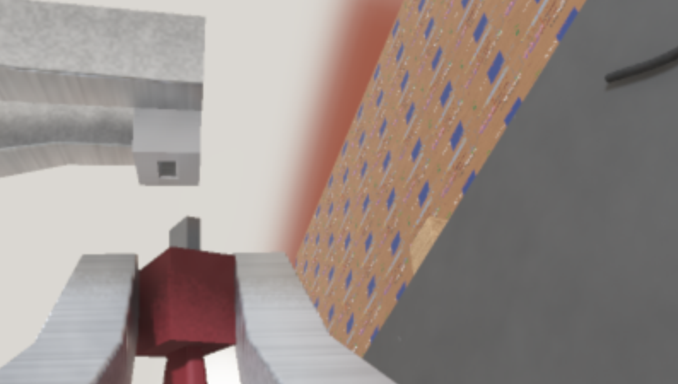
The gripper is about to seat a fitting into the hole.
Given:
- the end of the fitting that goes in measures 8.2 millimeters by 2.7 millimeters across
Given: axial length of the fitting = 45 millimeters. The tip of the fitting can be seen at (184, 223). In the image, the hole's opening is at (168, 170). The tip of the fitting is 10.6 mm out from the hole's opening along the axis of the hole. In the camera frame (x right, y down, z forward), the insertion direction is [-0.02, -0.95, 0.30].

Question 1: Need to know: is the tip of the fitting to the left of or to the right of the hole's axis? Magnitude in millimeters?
3.2 mm right
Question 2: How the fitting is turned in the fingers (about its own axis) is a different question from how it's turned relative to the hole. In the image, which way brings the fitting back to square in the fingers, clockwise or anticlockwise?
anticlockwise
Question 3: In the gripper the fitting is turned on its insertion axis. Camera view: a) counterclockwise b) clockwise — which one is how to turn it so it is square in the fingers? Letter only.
a
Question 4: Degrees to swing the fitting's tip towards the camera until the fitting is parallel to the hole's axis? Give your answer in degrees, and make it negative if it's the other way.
4.6
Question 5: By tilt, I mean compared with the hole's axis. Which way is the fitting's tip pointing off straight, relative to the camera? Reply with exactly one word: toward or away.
away
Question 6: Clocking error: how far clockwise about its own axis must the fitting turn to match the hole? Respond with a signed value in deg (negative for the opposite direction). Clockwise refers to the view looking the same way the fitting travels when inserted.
-24.1
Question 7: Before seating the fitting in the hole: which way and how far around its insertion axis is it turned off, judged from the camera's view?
clockwise 24.1°
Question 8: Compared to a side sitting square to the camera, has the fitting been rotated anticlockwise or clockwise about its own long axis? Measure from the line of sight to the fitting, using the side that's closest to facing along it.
Clockwise
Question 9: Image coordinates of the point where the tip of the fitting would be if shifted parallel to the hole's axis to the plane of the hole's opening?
(185, 170)
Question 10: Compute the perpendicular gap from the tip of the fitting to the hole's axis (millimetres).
3.2
